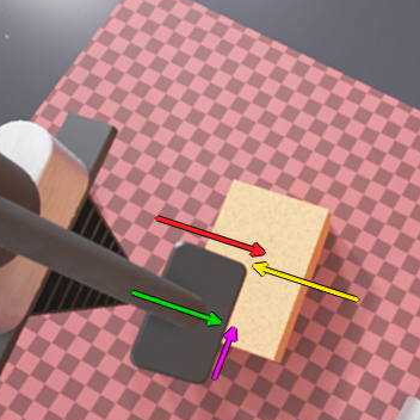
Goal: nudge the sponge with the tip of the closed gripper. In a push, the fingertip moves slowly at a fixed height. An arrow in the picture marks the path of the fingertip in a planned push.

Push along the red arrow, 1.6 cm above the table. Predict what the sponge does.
It slides, and turns clockwise by about 15° (seen from above).
